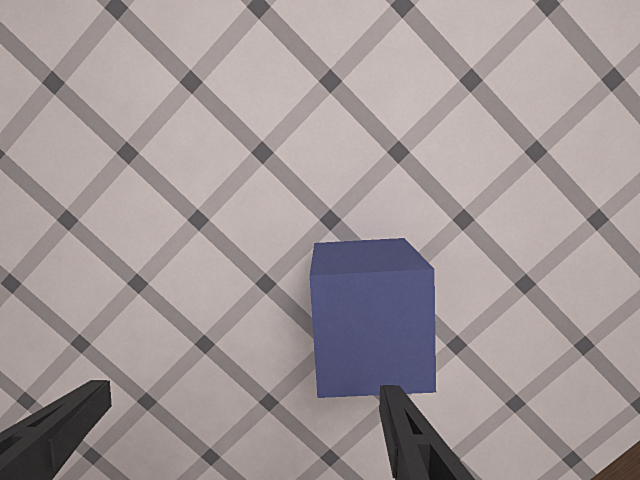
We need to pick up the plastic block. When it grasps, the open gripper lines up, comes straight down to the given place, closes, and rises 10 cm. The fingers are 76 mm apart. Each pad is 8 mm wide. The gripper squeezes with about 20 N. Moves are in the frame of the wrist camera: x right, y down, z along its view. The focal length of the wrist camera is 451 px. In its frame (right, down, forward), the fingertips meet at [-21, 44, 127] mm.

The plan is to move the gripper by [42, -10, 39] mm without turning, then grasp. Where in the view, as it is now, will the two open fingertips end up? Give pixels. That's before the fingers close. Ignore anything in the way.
[273, 330] and [479, 333]

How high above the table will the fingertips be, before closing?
60 mm

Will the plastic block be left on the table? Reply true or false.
false
